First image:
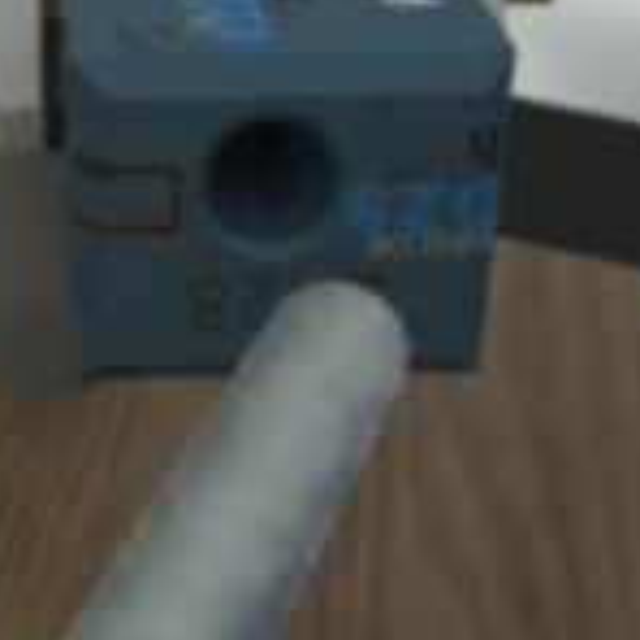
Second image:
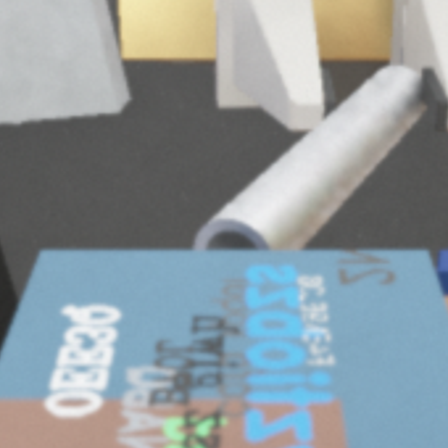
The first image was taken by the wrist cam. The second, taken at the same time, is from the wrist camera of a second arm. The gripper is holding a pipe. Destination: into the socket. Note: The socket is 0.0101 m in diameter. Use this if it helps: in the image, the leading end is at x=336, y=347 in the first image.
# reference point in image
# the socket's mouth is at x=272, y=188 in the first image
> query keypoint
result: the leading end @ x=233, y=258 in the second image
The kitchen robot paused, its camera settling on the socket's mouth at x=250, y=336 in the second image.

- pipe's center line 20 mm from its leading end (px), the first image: x=252, y=498
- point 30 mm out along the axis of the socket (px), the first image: x=331, y=380
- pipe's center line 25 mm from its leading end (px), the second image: x=310, y=182
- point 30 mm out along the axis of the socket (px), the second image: x=249, y=212
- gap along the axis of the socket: 21.7 mm
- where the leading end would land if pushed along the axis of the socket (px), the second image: x=231, y=356
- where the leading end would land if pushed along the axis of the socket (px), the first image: x=294, y=214
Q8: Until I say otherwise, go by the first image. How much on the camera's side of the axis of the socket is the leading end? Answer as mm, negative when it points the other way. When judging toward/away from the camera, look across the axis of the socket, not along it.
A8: -2.6
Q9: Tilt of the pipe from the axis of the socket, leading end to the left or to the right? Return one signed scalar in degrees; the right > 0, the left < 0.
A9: 21
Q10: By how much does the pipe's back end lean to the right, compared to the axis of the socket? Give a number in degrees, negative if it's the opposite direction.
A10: -21
